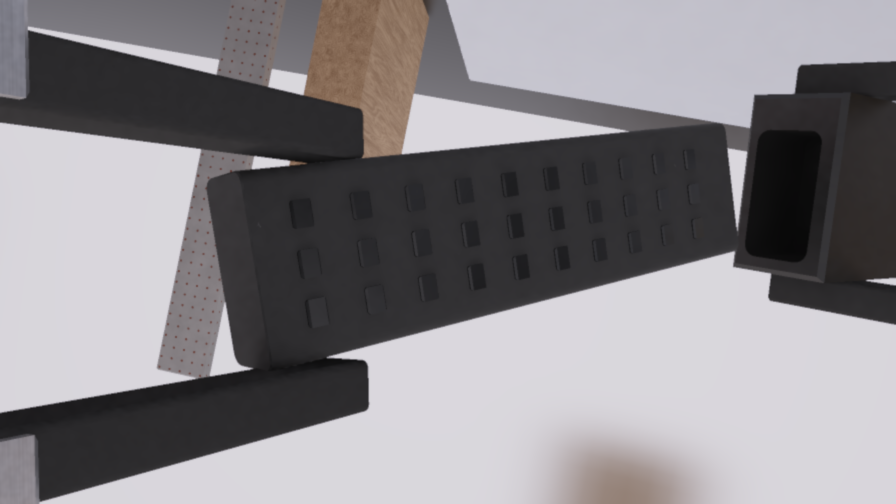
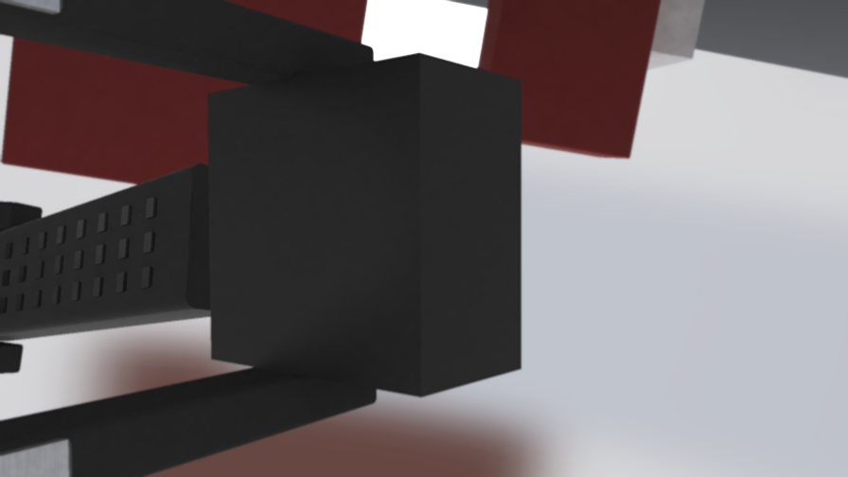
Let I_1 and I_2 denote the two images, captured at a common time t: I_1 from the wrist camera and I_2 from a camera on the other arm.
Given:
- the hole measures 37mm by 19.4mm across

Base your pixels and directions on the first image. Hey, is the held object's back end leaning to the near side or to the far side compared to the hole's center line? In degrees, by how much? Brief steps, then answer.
If it were straight, the held object would be seen about 35° from end-on
It's seen about 36° from end-on
Its back end leans 36 - 35 = 1° to the far side, so its tip points to the near side
Answer: 1° to the far side

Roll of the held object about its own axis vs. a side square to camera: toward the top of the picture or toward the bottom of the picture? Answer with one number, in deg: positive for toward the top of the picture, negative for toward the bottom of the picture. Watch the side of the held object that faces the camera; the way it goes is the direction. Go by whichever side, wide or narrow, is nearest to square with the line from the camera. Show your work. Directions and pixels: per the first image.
Across its tip, its midline runs from [697, 126] to [712, 252]
Square to the camera, that would run from [694, 126] to [715, 252]
So it's rolled about 3° toward the bottom of the picture
Answer: -3

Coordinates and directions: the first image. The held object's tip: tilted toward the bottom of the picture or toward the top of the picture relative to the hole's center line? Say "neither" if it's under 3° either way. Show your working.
Tip at [704, 189]
50 mm back along its center line: [576, 212]
If it were straight, that would be at [577, 182]
The difference has a component of 30.4 px toward the bottom of the picture
At about 4.23 px/mm, that's 30.4 / 4.23 = 7.2 mm
Its back end leans asin(7.2 / 50) = 8° that way, so its tip points toward the top of the picture
Answer: up

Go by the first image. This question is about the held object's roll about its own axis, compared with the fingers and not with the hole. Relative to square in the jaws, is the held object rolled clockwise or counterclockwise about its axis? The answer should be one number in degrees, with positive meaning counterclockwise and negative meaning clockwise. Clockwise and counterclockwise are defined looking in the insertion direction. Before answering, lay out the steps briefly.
Across its tip, its midline runs from [697, 126] to [712, 252]
Square in the fingers, that would run from [698, 126] to [711, 252]
So it's rolled about 1° counterclockwise
Answer: 1

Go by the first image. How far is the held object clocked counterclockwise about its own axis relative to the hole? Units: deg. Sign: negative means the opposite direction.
10

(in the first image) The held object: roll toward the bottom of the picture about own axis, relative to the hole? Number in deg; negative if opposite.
-10

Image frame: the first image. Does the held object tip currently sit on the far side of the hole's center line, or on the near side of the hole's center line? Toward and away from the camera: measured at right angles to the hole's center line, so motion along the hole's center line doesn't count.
far side

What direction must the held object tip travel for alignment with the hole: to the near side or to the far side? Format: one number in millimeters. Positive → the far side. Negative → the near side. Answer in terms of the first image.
-7.6
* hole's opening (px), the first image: [781, 195]
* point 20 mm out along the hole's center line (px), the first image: [741, 193]
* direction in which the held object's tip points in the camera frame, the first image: [0.80, -0.16, 0.57]
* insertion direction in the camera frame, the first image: [0.80, -0.02, 0.60]
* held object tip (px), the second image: [221, 238]
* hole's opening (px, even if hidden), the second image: [265, 240]
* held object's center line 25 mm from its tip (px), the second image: [164, 251]
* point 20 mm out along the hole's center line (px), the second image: [208, 239]
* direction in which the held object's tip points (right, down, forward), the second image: [0.76, -0.13, -0.63]
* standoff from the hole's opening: 25.6 mm
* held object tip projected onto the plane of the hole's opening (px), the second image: [292, 239]
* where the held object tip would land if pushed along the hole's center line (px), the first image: [757, 192]

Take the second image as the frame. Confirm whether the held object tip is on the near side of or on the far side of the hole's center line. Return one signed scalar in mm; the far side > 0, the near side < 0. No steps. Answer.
7.6
